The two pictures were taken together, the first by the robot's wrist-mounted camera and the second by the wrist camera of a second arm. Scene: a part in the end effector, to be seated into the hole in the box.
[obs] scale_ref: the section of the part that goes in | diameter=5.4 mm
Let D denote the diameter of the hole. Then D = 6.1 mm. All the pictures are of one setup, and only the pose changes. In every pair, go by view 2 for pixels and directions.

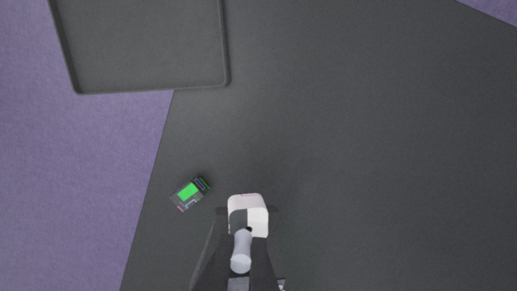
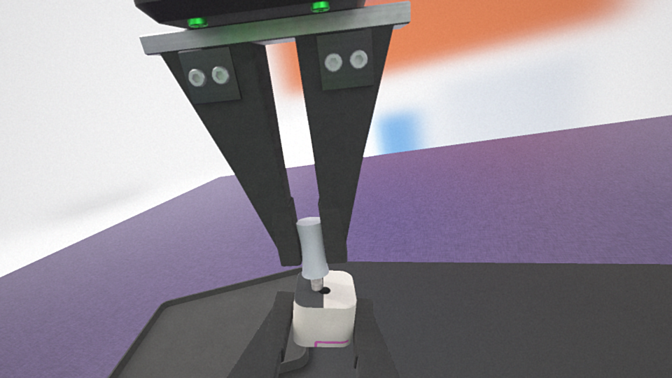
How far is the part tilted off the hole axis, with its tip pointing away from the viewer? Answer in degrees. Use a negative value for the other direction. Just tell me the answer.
-5
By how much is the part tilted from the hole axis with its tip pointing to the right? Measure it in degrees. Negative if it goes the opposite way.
10

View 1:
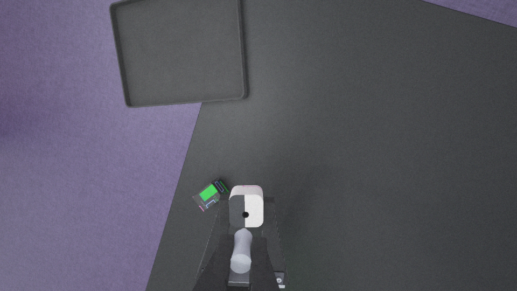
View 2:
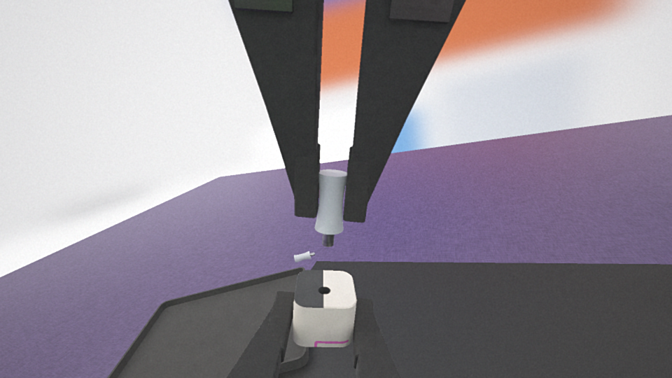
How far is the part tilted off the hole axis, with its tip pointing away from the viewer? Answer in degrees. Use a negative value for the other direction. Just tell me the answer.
0
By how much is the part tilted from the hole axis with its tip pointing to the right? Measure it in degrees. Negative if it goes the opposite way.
0

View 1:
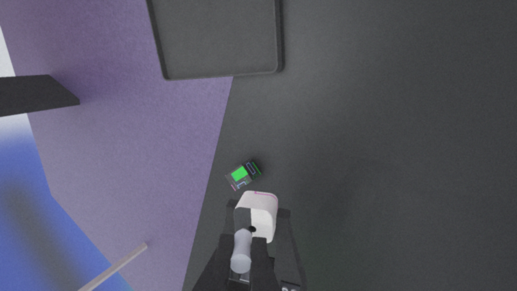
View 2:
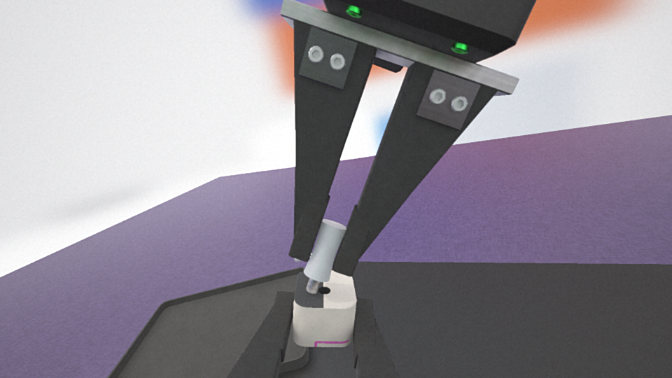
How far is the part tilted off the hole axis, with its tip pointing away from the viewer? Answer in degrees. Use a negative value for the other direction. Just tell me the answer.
-11
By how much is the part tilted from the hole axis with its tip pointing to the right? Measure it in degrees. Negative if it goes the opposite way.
-15
